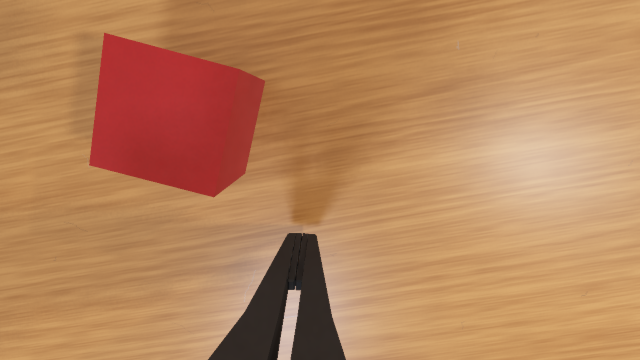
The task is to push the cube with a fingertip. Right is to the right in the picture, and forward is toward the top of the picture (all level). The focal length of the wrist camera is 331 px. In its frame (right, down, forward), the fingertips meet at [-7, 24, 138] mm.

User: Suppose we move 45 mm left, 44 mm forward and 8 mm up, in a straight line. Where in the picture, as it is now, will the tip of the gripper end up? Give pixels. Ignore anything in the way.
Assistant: [177, 131]

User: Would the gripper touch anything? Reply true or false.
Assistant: true

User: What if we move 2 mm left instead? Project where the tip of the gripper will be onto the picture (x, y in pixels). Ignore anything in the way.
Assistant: [296, 236]

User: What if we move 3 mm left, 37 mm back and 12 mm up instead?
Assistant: [292, 333]
